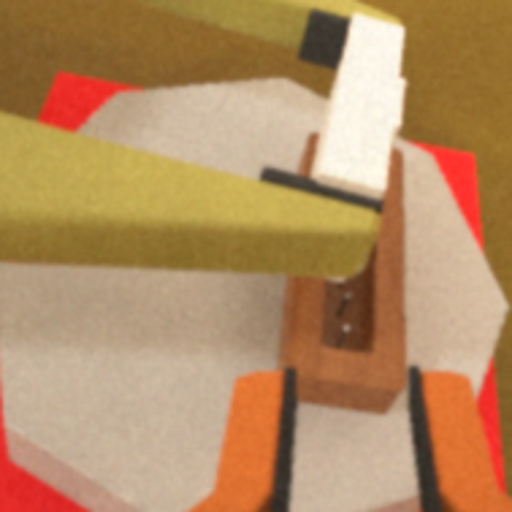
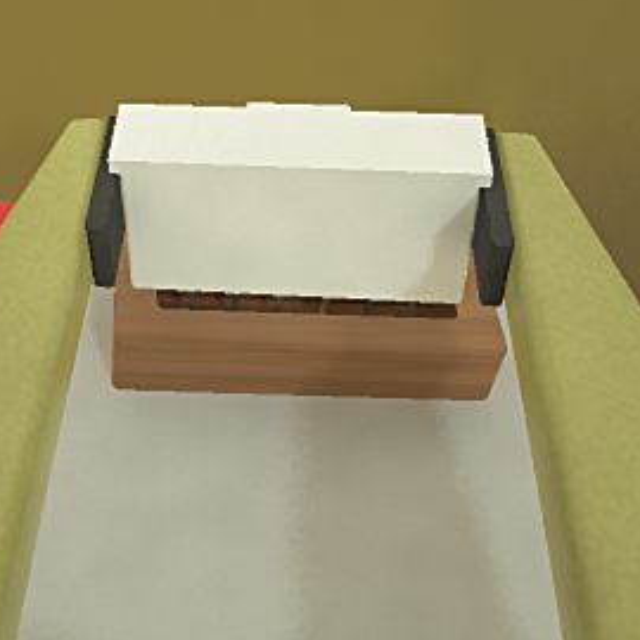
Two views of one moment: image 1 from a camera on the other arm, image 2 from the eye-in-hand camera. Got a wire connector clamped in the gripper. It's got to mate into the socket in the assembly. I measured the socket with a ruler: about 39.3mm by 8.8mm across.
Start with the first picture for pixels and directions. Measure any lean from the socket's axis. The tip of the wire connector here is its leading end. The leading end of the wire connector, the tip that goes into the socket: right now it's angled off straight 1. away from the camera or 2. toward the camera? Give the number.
2
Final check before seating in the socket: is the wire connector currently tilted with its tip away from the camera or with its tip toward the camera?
It is tilted with its tip 6.8° toward the camera.
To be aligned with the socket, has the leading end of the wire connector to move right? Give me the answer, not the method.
yes
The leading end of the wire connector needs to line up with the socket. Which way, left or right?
right
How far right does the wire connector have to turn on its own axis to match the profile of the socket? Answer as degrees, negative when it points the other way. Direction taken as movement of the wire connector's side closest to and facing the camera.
6.5
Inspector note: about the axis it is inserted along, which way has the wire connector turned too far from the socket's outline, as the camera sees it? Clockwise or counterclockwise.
clockwise
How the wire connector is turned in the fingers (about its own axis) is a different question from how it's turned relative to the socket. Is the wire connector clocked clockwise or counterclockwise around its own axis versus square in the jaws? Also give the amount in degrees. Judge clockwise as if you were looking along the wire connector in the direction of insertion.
0.0°
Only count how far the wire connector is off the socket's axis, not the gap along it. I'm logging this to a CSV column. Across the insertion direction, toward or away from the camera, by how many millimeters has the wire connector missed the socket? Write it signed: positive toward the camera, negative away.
-1.7
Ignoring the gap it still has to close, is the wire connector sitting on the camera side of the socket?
No
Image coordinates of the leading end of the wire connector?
(333, 187)
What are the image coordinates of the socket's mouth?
(352, 246)
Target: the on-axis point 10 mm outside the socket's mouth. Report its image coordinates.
(366, 214)
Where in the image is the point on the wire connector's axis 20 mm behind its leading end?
(364, 99)
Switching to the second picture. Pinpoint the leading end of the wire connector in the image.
(294, 268)
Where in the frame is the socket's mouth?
(305, 286)
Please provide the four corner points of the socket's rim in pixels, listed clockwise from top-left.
(157, 254), (445, 265), (459, 319), (156, 308)
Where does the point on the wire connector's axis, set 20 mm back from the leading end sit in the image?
(297, 149)
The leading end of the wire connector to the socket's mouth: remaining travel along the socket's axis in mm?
11.0 mm
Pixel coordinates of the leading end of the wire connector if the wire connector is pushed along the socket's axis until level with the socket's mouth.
(282, 324)
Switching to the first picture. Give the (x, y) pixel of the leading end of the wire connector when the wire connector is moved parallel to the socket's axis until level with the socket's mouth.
(319, 223)
